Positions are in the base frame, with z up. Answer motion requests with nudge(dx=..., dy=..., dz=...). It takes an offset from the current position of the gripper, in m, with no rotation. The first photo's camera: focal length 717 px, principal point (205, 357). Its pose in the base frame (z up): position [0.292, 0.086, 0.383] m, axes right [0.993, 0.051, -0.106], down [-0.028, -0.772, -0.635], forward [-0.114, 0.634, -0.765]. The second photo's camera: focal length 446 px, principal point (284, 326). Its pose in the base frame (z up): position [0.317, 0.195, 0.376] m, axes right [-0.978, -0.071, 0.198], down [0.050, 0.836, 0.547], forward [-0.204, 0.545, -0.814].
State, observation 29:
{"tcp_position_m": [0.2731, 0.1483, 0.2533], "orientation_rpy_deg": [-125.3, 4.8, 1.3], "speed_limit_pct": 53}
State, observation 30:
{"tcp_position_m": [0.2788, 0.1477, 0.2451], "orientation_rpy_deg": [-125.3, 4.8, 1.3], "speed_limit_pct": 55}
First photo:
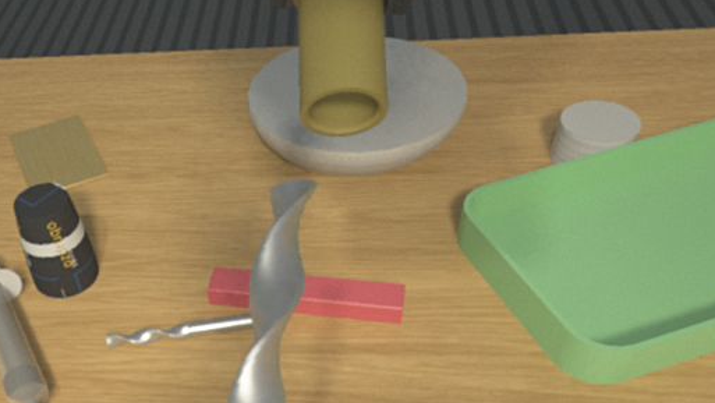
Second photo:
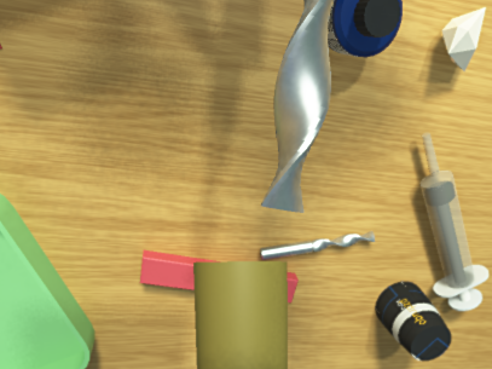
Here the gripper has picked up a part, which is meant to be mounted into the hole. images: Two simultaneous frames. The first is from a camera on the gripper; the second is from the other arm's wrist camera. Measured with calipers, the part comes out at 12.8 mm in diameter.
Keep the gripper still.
nudge(dx=0.0000, dy=0.0000, dz=0.0000)

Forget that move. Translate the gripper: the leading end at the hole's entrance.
nudge(dx=0.0119, dy=0.0065, dz=0.0154)
